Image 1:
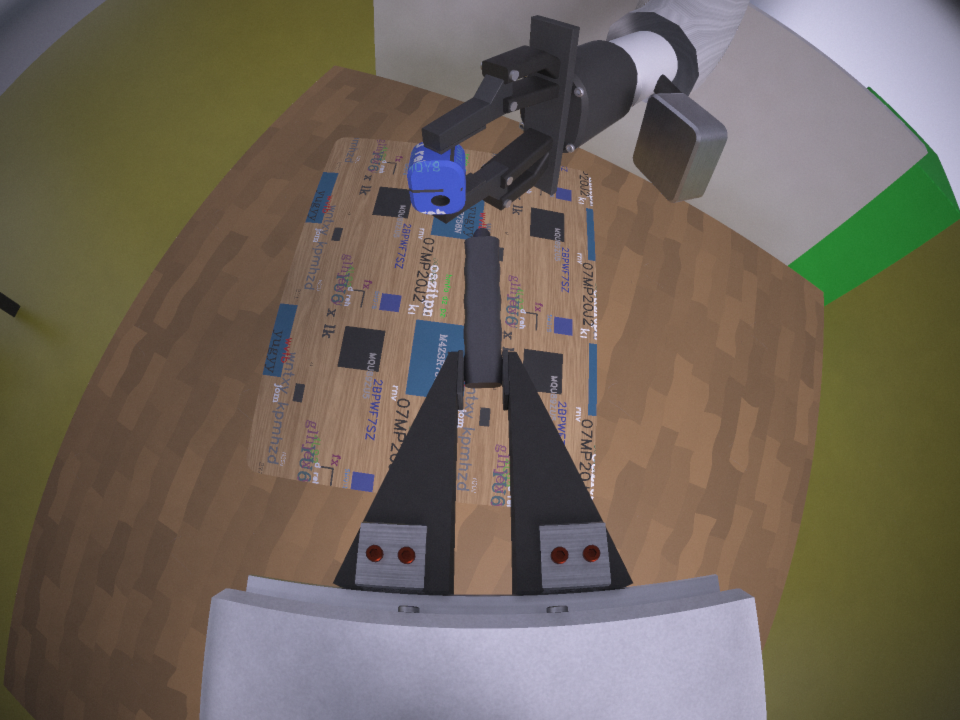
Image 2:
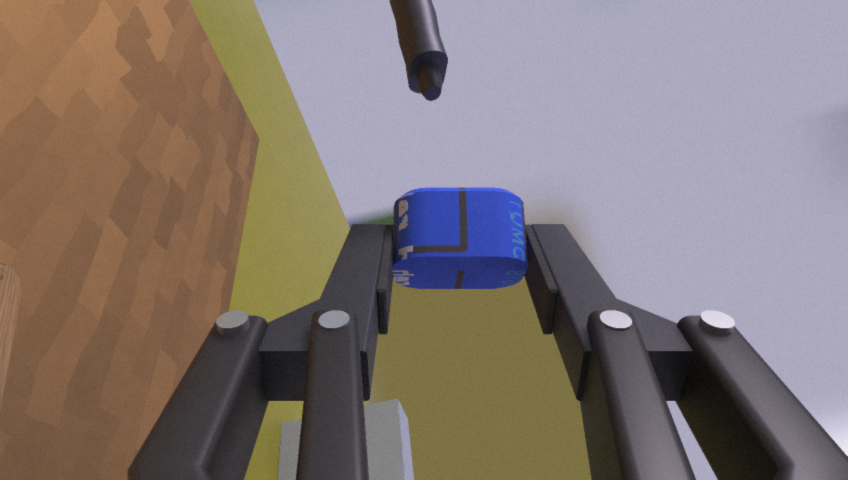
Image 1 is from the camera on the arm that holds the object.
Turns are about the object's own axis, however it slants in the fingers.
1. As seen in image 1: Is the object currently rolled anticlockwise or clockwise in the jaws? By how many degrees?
6° anticlockwise
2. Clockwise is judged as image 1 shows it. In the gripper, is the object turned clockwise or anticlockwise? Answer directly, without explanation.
Anticlockwise
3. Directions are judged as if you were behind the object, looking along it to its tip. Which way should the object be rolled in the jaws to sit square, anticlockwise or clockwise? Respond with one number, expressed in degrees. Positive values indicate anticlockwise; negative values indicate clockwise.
-6
